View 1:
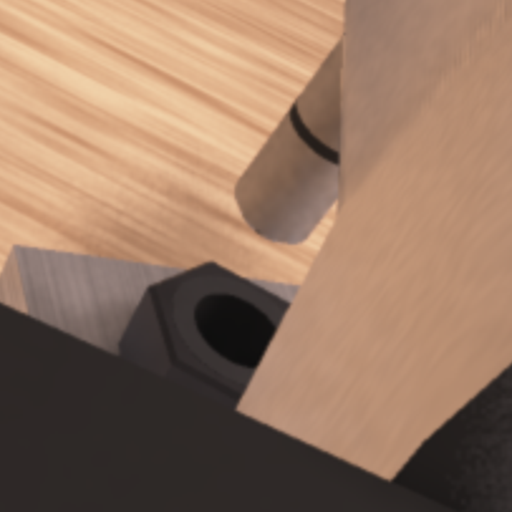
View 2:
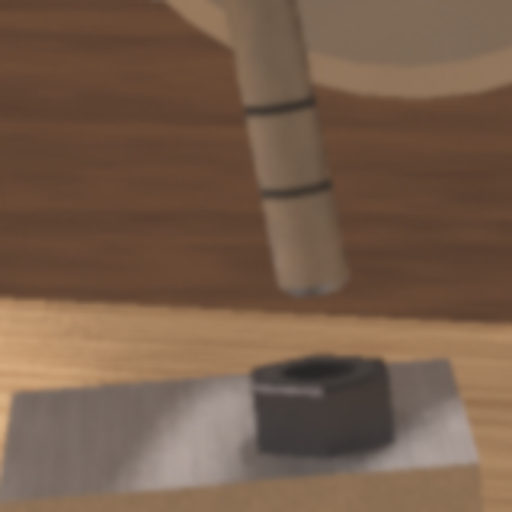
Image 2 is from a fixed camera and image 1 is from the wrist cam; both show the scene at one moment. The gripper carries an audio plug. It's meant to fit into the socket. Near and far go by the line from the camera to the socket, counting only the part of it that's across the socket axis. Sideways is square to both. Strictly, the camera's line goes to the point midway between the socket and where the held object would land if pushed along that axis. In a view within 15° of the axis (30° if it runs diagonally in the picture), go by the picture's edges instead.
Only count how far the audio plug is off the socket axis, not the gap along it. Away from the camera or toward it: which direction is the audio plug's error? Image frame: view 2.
Toward the camera.
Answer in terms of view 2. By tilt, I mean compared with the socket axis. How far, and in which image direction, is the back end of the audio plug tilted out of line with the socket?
5° to the left
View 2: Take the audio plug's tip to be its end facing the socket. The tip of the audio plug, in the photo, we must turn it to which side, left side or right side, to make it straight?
left
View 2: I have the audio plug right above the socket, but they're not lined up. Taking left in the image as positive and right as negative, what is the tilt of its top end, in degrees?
5°
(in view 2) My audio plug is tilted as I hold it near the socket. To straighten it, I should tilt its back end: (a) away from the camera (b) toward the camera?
b
